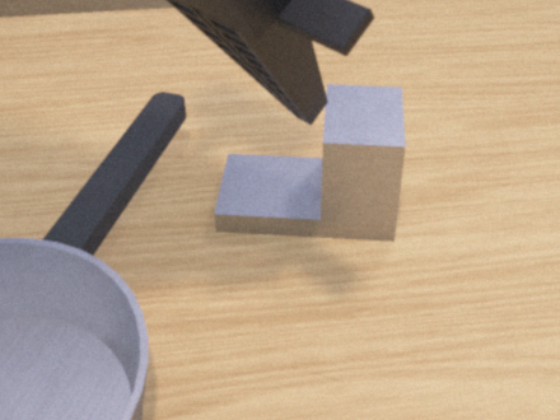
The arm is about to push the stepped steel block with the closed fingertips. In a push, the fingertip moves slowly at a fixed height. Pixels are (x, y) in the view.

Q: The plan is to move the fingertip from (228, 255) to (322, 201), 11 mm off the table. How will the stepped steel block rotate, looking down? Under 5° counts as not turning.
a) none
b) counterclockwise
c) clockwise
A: c
